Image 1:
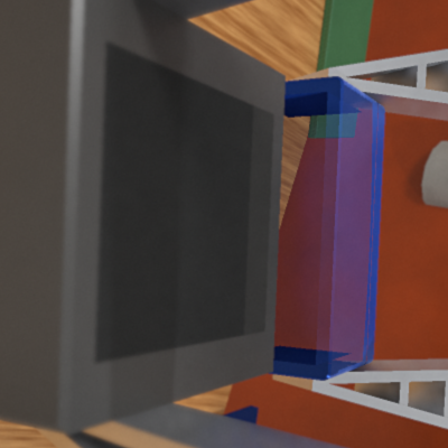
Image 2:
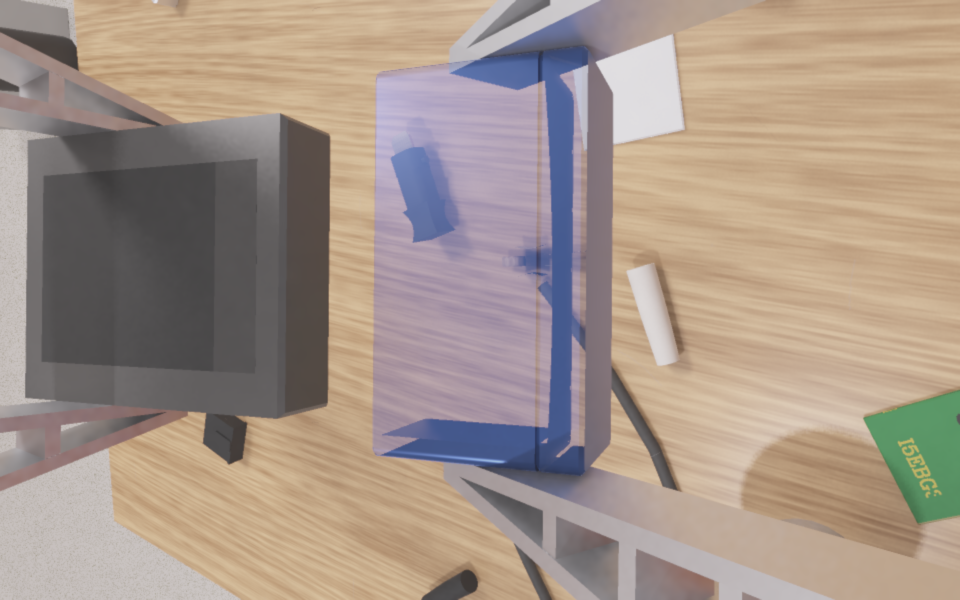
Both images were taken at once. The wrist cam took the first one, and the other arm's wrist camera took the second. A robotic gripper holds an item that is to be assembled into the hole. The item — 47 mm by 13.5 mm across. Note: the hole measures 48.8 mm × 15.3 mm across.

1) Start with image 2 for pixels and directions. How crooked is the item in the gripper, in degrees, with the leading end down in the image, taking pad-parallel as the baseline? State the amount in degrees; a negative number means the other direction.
0
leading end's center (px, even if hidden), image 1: (241, 224)
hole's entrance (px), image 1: (280, 228)
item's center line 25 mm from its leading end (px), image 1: (168, 216)
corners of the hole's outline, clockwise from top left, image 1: (246, 98), (327, 91), (315, 365), (235, 355)
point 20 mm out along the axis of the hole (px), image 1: (235, 223)
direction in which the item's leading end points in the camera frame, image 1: [0.58, 0.00, 0.81]
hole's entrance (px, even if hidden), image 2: (406, 266)
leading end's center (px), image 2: (308, 268)
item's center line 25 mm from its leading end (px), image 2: (188, 269)
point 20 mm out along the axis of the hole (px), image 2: (296, 268)
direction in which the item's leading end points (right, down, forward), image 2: [0.94, 0.01, -0.35]
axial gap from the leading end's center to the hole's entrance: 17.6 mm
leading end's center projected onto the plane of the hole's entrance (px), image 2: (406, 266)
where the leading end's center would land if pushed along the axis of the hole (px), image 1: (280, 228)
